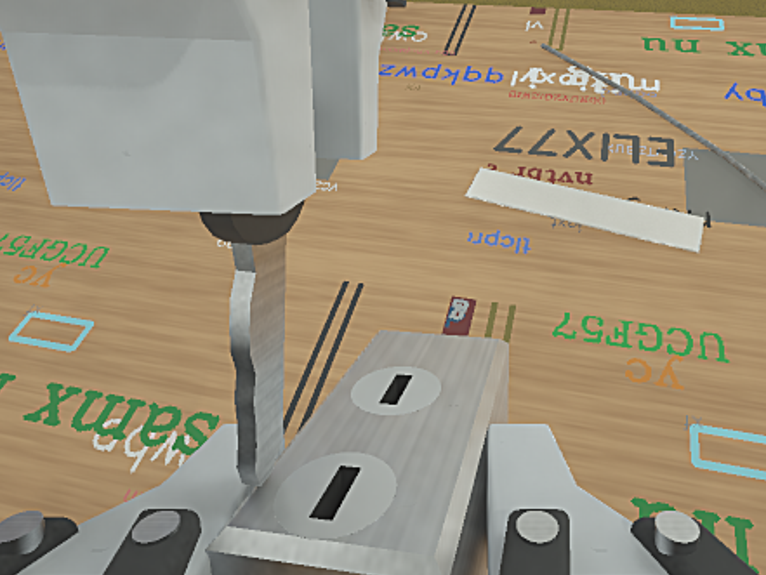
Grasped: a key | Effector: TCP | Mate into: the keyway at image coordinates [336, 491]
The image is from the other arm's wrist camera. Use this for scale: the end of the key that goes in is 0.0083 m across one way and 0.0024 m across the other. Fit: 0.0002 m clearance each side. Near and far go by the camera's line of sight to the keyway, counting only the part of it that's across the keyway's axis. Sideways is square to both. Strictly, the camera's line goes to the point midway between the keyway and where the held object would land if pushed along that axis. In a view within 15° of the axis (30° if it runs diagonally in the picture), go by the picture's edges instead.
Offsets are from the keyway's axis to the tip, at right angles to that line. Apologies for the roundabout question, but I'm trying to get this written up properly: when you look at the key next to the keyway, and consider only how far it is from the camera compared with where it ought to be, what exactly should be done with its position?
Move it closer to the camera
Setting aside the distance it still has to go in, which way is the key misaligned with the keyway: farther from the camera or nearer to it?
Farther
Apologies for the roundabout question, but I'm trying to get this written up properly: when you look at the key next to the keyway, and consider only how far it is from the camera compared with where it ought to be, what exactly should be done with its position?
Move it closer to the camera
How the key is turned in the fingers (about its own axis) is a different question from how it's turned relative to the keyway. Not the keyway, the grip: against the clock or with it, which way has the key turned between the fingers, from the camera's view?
with
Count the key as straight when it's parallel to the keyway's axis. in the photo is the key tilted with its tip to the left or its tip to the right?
left
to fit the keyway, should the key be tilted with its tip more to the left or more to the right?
right
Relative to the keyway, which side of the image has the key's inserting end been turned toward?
Left
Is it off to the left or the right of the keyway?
left
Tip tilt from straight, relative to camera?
2° toward the camera.
